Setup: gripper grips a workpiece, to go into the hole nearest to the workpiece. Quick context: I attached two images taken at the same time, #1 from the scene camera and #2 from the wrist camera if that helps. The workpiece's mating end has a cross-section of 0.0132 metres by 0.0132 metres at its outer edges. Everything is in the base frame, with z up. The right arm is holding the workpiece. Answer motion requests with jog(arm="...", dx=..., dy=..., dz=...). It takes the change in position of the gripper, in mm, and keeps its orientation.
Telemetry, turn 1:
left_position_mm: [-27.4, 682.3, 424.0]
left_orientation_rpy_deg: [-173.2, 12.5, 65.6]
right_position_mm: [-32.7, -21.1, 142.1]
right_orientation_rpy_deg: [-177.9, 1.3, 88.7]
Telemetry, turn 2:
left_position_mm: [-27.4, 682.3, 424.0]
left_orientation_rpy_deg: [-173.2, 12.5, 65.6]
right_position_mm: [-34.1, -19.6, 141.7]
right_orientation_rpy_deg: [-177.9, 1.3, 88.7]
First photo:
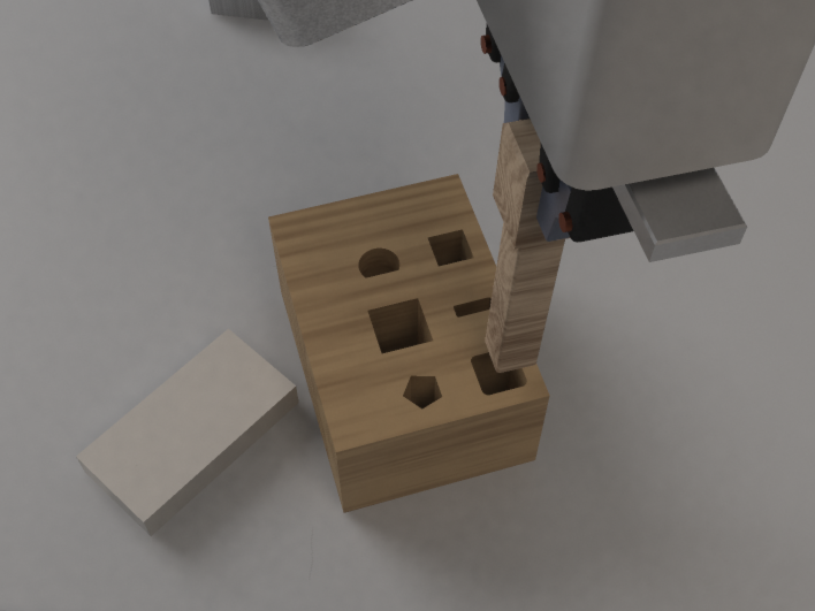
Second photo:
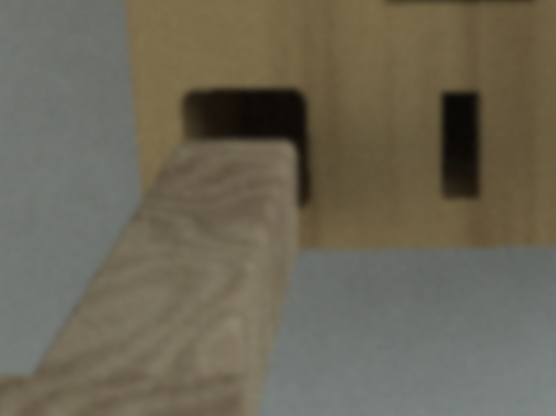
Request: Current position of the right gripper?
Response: [-34.1, -19.6, 141.7]
